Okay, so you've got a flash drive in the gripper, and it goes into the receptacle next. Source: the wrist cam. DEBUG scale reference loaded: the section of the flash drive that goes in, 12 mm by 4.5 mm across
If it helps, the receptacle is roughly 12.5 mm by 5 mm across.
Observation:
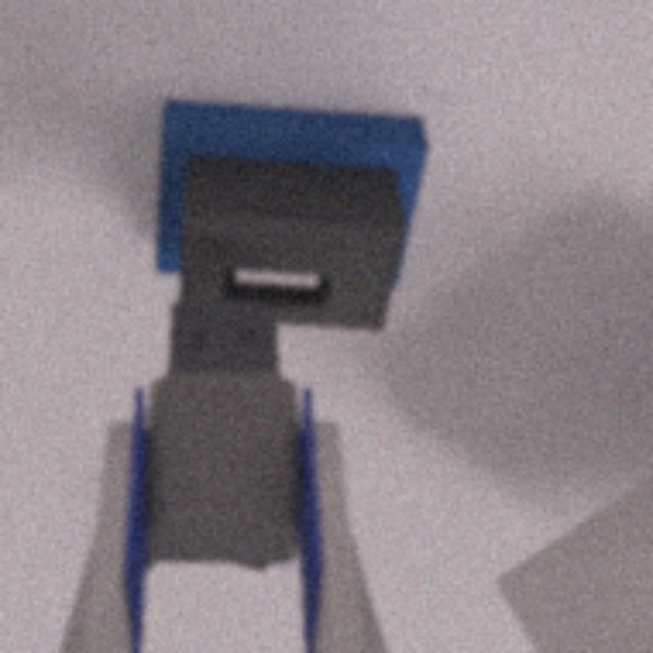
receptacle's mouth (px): (276, 288)
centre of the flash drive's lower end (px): (223, 315)
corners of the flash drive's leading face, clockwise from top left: (170, 301), (276, 301), (275, 329), (171, 329)
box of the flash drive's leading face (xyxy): [170, 301, 276, 329]
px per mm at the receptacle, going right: 8.4
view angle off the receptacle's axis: 43°
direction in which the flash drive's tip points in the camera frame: [0.00, -0.63, 0.77]
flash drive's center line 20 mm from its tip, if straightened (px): (219, 456)
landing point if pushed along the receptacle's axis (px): (224, 276)
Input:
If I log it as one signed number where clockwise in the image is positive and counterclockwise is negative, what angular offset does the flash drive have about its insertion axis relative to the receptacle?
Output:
-4°
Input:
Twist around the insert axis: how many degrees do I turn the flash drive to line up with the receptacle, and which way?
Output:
4°, clockwise
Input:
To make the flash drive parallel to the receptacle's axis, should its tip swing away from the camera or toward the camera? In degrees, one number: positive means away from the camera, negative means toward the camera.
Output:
0
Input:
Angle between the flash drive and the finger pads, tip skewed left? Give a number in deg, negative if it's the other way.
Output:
0
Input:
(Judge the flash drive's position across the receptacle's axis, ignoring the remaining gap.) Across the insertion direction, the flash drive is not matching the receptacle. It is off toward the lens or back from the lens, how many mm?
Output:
Toward the lens, 2 mm.
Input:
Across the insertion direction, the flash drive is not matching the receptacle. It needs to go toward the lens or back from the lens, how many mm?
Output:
Back from the lens, 2 mm.
